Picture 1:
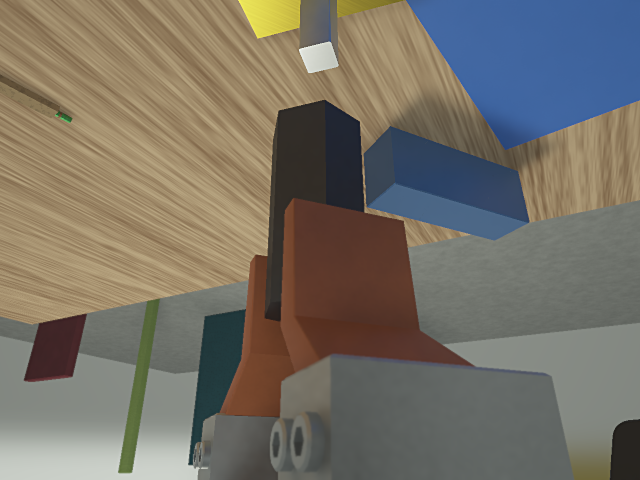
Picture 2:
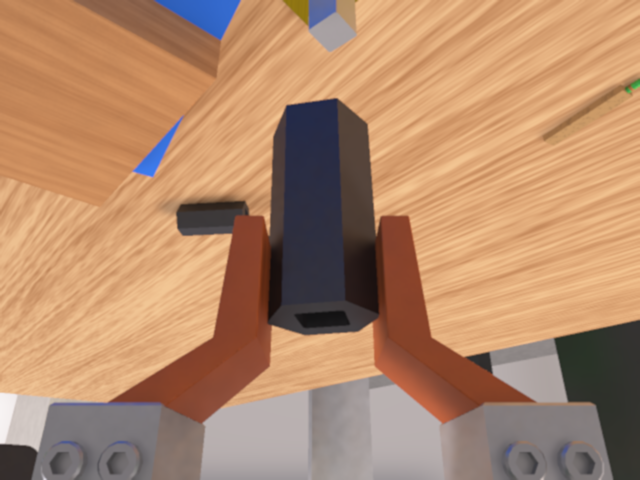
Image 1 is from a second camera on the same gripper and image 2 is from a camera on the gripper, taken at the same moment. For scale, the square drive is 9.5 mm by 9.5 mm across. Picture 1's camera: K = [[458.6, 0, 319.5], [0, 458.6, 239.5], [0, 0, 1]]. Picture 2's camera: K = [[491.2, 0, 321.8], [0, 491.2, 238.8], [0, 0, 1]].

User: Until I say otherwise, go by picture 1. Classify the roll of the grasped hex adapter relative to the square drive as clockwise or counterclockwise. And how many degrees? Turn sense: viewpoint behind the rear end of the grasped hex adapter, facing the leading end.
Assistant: clockwise, 28.4 deg

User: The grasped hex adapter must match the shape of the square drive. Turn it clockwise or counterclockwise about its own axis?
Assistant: counterclockwise

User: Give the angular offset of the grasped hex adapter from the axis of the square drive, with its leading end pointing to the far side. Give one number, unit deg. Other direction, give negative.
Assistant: -0.8

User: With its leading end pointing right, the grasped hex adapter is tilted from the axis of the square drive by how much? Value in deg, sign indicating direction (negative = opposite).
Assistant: -0.2

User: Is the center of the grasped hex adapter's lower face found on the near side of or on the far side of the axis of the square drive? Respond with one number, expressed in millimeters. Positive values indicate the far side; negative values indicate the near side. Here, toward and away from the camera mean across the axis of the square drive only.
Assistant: -4.2
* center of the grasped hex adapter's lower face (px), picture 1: [315, 130]
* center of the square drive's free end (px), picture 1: [319, 58]
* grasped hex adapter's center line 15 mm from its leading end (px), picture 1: [315, 180]
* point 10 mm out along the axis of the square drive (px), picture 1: [319, 83]
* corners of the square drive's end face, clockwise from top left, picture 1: [298, 49], [330, 41], [339, 66], [308, 73]
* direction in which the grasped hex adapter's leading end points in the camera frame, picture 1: [0.00, -0.90, 0.43]
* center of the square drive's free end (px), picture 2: [332, 33]
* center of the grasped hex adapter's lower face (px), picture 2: [319, 129]
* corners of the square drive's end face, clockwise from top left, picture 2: [307, 30], [336, 11], [357, 35], [329, 52]
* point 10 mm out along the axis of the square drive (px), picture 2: [333, 60]
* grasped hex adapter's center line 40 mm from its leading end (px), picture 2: [322, 283]
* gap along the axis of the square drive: 29.9 mm
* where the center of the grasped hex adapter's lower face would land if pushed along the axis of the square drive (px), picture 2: [319, 40]
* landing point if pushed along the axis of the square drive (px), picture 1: [315, 46]
